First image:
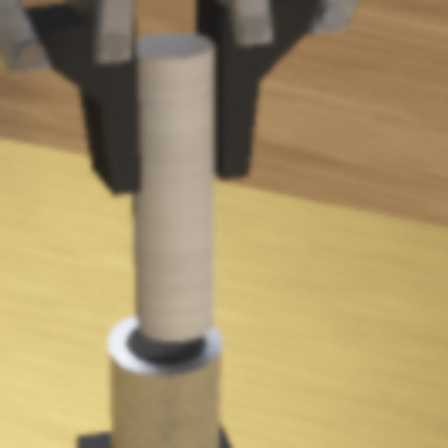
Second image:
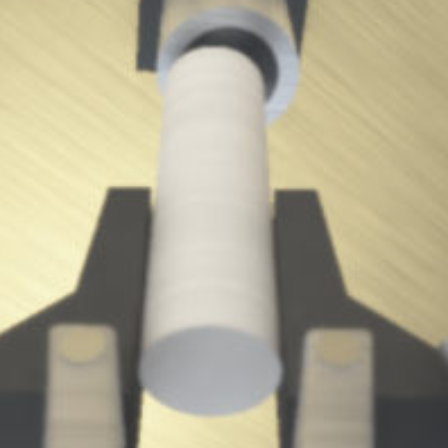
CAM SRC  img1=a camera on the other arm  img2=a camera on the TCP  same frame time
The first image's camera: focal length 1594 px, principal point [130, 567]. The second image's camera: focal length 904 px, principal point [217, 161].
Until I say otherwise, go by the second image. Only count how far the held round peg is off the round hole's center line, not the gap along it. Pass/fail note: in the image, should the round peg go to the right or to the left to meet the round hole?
To the right
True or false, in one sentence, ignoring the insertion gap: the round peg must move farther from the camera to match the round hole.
False, it must not move farther from the camera.
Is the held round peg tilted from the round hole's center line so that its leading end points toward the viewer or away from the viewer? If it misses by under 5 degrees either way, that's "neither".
toward
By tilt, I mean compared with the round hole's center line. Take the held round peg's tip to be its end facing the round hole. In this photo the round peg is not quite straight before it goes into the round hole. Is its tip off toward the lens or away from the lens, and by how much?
Toward the lens, 8°
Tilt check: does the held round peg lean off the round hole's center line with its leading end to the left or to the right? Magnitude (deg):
right, 1 degree
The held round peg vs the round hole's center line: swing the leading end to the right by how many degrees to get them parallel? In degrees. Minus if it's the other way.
-1
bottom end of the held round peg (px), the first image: [174, 323]
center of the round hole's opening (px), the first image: [165, 342]
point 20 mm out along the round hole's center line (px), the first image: [166, 257]
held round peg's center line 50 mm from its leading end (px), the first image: [170, 77]
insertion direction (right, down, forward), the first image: [0.01, 0.74, 0.68]
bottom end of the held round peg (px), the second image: [214, 90]
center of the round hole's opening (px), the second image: [228, 74]
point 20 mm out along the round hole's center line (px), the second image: [231, 134]
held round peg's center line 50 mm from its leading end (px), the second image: [210, 332]
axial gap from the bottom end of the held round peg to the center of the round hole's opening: 3.5 mm
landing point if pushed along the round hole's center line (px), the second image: [213, 80]
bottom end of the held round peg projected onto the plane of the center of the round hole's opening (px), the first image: [174, 337]
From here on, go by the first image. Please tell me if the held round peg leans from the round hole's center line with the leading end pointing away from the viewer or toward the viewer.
toward
